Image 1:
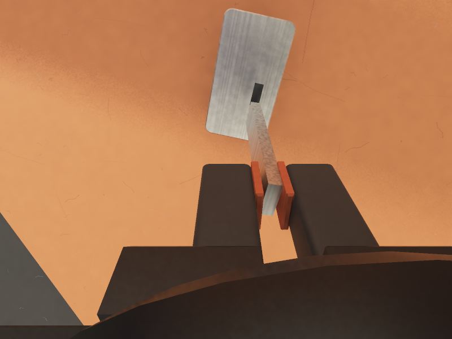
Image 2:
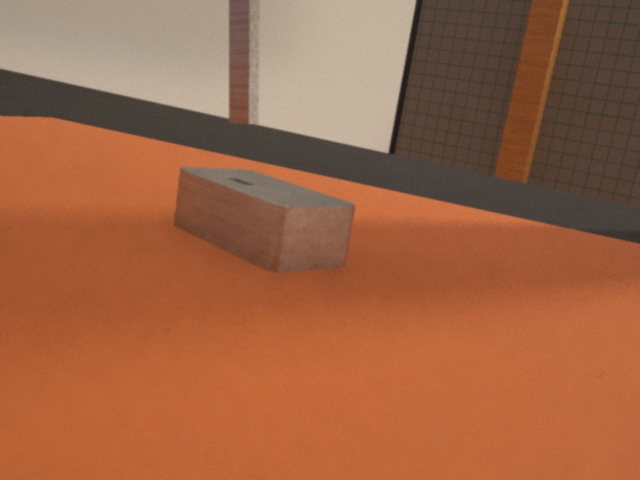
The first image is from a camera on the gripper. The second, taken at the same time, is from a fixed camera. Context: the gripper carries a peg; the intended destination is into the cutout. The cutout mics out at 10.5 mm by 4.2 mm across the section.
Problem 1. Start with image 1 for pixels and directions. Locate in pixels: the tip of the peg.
(252, 113)
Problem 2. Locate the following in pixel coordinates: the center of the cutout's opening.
(256, 94)
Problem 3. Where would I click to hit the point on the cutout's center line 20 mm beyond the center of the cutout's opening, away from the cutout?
(258, 105)
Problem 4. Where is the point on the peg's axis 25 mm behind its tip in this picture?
(258, 142)
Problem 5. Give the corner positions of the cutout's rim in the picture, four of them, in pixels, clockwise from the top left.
(255, 82), (263, 84), (258, 106), (249, 104)
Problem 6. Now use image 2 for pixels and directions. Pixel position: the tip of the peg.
(243, 123)
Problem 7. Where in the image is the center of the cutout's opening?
(241, 181)
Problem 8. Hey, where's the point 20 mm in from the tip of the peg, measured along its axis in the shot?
(243, 58)
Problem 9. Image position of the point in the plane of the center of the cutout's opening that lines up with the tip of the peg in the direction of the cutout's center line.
(236, 178)
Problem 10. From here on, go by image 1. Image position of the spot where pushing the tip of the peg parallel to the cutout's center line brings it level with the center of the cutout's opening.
(252, 103)
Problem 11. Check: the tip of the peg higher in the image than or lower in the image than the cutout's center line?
Lower
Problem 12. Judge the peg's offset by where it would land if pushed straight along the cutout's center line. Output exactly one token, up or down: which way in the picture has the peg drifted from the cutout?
down
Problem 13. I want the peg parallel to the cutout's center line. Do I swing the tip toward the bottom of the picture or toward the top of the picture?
Down
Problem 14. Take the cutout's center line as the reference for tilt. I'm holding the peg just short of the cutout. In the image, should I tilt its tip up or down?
Down
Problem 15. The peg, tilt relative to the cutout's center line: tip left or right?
Left
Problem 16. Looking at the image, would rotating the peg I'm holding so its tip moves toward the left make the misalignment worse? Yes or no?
Yes
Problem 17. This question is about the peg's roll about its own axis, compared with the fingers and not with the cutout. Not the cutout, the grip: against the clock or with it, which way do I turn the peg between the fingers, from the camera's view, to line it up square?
against
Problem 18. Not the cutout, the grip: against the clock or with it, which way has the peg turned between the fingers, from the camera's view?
with
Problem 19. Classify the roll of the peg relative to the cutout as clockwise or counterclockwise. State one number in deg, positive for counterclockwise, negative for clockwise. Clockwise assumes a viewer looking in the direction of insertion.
+2
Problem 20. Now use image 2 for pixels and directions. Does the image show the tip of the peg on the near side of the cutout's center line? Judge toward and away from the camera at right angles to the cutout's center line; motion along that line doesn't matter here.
No
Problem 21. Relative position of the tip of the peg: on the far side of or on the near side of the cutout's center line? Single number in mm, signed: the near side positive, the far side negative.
-4
